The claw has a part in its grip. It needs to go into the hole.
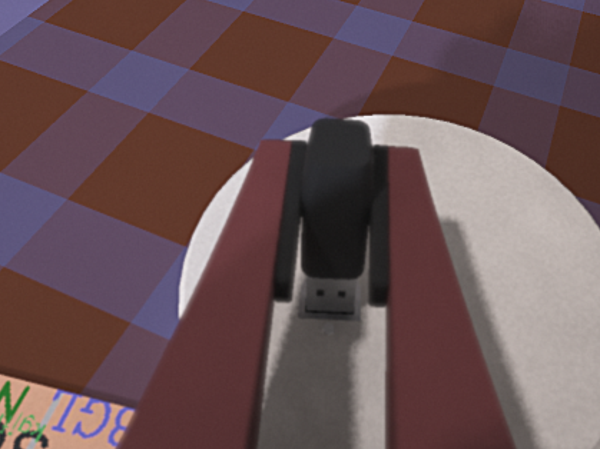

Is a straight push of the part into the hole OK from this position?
Yes. It's lined up and straight, so push it straight in.
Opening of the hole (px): (330, 293)
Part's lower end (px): (330, 292)
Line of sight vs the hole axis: 31.3°
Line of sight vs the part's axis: 31.4°
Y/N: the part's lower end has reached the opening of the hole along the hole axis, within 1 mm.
Yes
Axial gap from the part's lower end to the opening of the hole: 0.02 cm
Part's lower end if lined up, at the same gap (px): (330, 292)
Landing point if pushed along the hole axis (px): (330, 292)
